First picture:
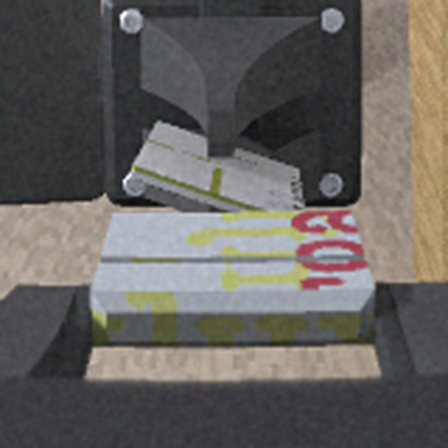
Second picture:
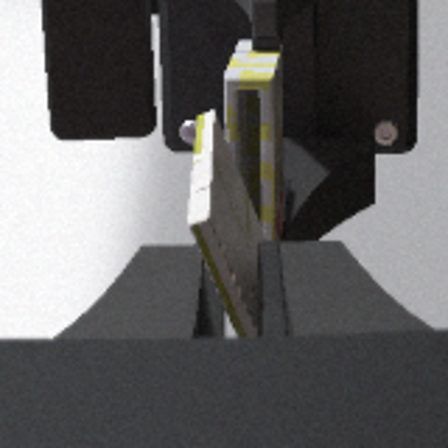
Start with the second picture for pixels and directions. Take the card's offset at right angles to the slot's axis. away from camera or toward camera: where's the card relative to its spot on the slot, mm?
toward camera, 1.8 mm
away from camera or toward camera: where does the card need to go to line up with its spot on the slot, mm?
away from camera, 1.8 mm
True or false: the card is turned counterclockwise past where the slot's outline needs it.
True
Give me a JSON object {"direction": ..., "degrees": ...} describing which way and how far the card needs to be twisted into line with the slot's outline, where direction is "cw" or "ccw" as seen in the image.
{"direction": "cw", "degrees": 19}
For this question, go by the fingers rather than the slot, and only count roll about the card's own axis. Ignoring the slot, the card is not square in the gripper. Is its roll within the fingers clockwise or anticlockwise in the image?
Anticlockwise
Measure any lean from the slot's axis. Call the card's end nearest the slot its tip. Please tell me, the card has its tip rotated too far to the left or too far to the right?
Too far to the left.
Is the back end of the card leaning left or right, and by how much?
Right, 6°
